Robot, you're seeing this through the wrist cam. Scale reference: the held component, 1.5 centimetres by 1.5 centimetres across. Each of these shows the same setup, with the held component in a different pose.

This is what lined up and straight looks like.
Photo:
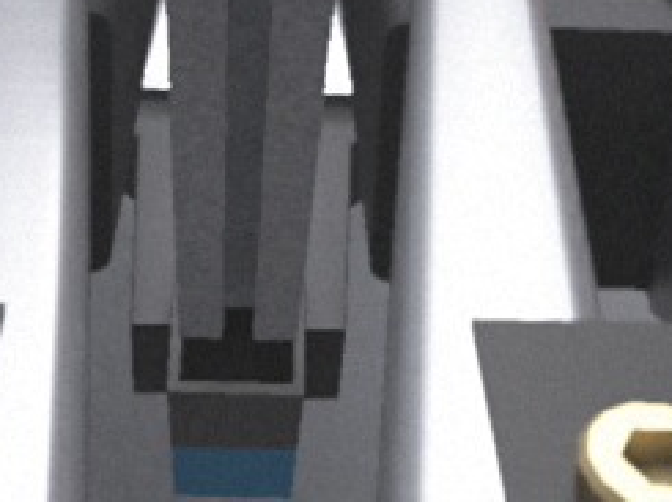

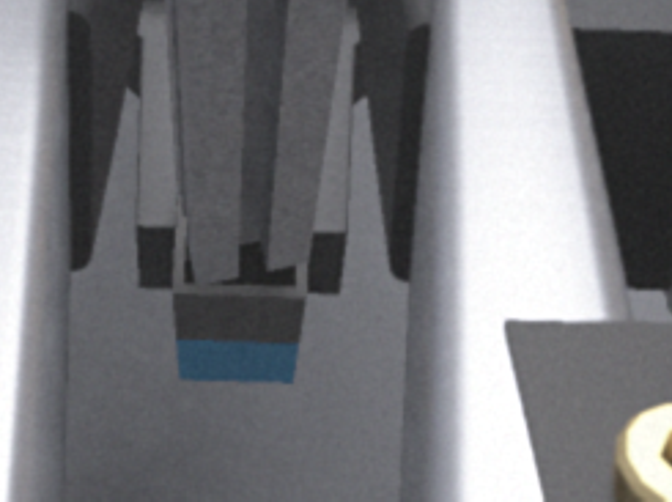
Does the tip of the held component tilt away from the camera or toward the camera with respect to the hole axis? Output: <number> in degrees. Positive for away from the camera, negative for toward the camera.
0

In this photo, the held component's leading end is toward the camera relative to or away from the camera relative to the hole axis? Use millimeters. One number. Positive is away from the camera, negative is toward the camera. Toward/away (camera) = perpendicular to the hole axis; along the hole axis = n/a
-1.7

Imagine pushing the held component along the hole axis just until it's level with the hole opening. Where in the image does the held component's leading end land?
(240, 242)

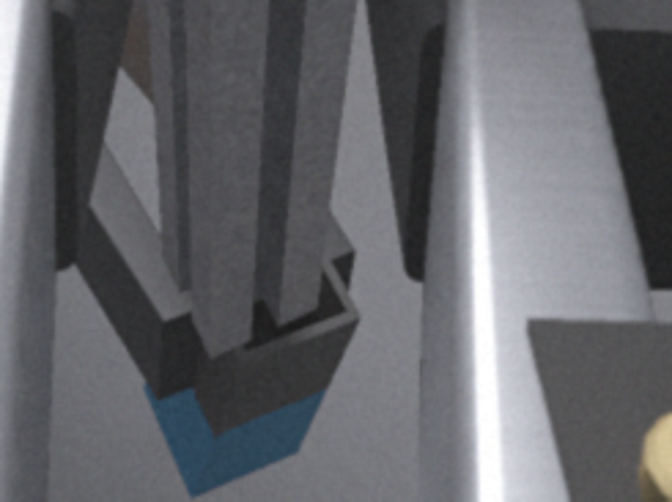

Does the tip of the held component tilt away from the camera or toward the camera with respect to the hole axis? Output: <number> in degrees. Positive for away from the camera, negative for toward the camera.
+7

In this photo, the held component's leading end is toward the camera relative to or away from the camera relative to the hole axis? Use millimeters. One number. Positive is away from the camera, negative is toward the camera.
-5.3

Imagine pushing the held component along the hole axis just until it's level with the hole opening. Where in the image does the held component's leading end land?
(231, 303)

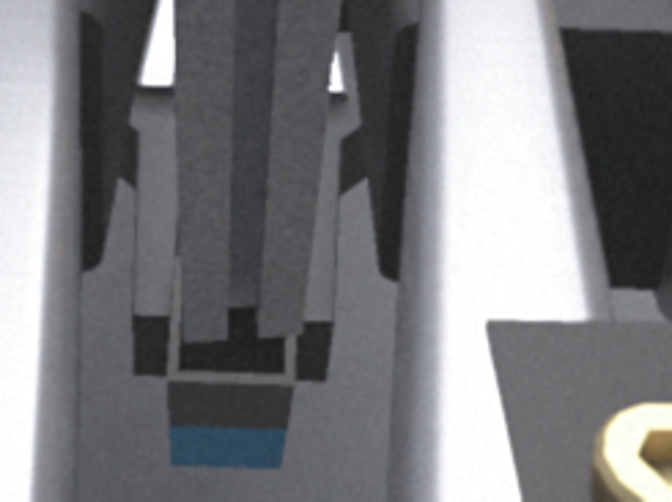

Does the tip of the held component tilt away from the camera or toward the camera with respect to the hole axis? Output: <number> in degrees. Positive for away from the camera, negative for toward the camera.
-3

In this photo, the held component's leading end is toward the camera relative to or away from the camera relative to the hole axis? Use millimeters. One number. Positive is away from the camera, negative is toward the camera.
-4.7

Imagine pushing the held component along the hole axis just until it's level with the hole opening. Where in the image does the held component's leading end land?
(234, 351)

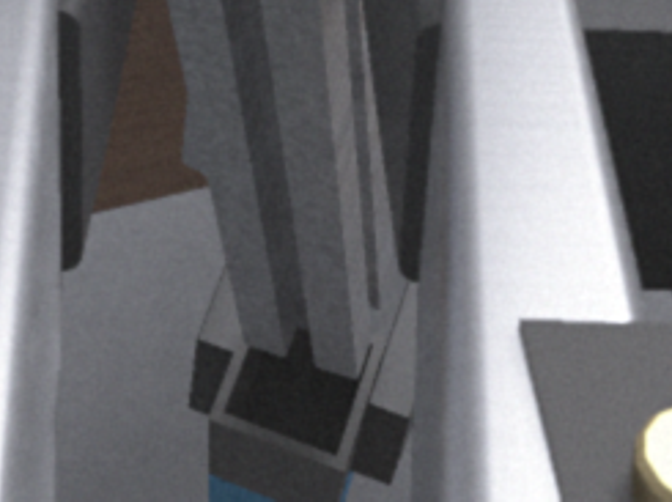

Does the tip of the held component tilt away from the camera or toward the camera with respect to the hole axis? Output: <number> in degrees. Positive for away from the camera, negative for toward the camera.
-2

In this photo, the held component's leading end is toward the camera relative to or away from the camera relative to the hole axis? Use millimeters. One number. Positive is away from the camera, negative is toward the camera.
+5.6

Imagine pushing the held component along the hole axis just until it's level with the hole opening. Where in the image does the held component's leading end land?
(315, 338)

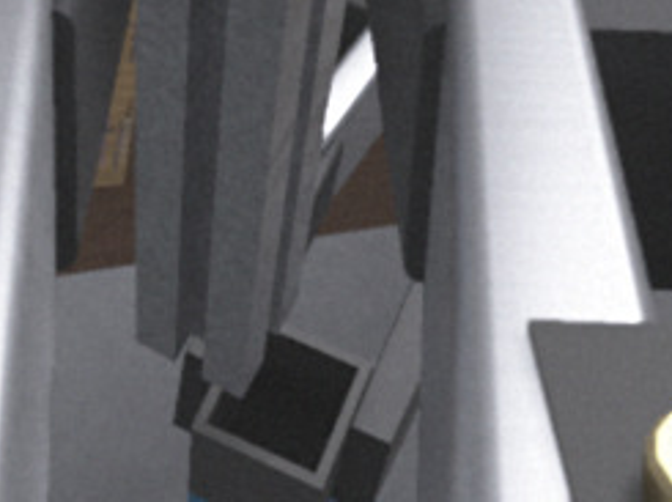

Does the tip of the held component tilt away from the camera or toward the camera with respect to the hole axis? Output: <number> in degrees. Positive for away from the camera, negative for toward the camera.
0

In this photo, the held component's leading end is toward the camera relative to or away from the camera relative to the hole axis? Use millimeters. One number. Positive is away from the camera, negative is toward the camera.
+3.2

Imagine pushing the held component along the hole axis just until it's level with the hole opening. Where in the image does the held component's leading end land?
(215, 363)

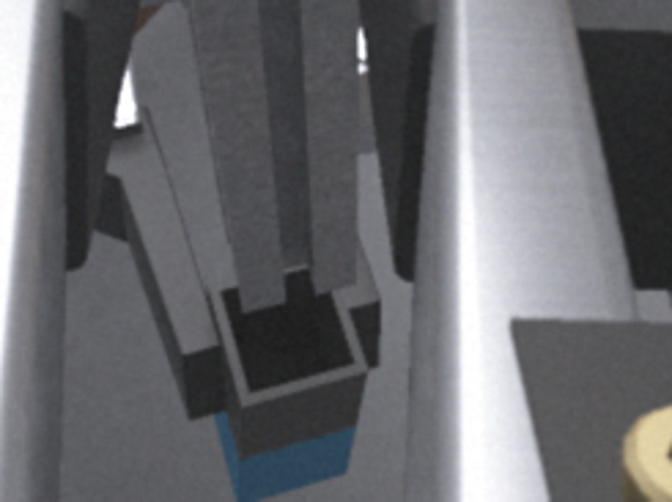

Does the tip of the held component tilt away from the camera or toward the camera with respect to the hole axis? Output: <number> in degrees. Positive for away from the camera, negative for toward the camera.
+4

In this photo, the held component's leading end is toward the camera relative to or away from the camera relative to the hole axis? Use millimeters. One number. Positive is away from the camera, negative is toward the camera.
+2.6

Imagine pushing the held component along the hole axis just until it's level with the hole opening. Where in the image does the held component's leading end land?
(281, 308)
